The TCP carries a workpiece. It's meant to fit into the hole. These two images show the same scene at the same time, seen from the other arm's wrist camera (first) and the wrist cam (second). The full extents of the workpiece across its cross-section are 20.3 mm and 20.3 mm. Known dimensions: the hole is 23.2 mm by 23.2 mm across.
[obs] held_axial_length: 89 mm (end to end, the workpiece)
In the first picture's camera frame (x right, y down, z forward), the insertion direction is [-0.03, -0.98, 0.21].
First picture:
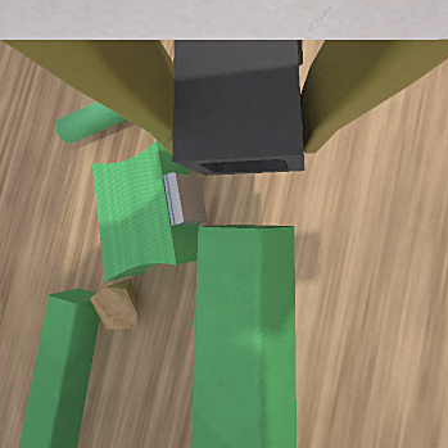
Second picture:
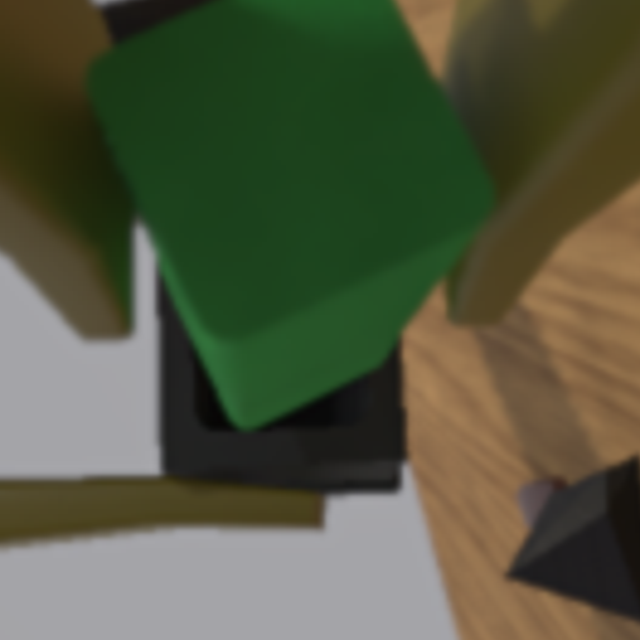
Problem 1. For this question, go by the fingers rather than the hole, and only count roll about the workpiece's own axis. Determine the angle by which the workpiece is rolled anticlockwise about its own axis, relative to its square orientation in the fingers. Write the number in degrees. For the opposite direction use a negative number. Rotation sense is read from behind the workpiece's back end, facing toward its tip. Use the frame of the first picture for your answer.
24
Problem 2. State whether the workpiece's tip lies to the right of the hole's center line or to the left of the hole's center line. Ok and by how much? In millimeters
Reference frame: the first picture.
0 mm
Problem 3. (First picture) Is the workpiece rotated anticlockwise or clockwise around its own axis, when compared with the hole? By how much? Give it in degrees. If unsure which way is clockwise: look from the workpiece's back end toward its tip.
Anticlockwise, 24°
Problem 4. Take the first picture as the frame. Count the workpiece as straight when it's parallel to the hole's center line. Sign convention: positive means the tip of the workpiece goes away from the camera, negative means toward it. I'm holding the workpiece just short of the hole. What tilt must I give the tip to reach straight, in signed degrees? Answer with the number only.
2
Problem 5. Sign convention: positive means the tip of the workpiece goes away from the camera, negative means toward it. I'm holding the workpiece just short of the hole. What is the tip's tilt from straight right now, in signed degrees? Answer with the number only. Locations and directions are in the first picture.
-2
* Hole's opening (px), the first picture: [246, 166]
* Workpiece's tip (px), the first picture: [247, 226]
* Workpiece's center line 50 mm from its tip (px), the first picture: [245, 428]
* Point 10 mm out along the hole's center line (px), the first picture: [247, 202]
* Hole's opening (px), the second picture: [279, 342]
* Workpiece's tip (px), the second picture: [278, 322]
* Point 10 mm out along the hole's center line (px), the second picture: [278, 329]
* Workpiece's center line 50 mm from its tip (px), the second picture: [282, 249]
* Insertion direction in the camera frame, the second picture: [-0.03, 0.21, 0.98]
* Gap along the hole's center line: 17 mm
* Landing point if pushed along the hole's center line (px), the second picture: [280, 344]
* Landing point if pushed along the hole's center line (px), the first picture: [246, 166]
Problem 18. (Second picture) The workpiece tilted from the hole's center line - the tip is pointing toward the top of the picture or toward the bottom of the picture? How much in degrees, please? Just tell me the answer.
Up, 2°
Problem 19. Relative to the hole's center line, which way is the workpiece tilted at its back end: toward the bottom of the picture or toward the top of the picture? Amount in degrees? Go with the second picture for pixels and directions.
Down, 2°
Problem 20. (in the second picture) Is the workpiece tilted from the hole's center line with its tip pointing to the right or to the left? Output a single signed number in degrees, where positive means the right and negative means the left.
-1
